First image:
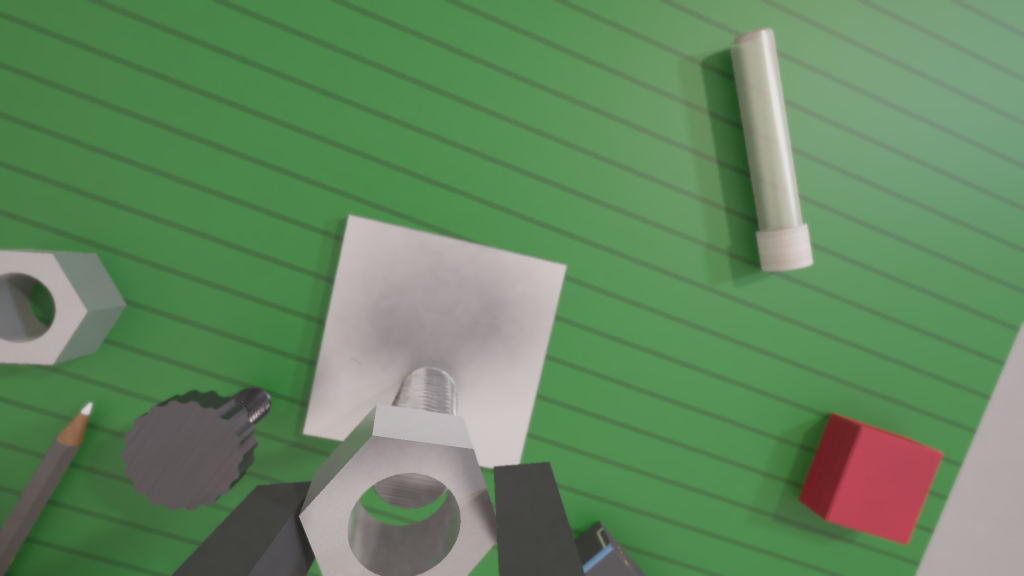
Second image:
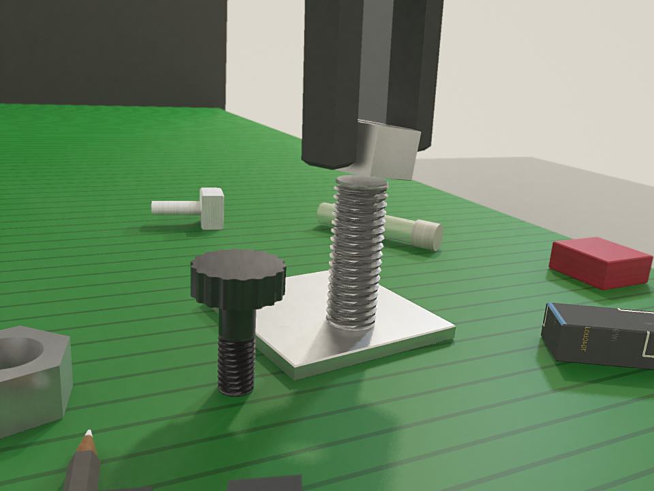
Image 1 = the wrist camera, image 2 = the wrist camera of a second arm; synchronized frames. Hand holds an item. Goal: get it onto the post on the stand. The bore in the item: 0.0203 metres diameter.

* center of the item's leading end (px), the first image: [404, 480]
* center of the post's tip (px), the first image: [411, 469]
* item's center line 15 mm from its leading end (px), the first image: [405, 519]
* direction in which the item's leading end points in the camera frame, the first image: [-0.22, -0.11, 0.97]
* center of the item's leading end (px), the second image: [362, 170]
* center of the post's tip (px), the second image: [362, 180]
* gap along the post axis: 4 mm
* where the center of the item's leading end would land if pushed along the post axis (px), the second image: [362, 180]
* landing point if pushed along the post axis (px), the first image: [406, 473]
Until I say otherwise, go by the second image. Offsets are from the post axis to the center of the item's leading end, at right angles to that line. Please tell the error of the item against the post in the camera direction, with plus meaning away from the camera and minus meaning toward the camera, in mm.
-1 mm
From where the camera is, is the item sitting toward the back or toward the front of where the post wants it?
front
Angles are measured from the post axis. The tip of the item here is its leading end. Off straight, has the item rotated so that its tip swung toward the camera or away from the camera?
Toward the camera
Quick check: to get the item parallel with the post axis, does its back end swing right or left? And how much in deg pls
left, 5°
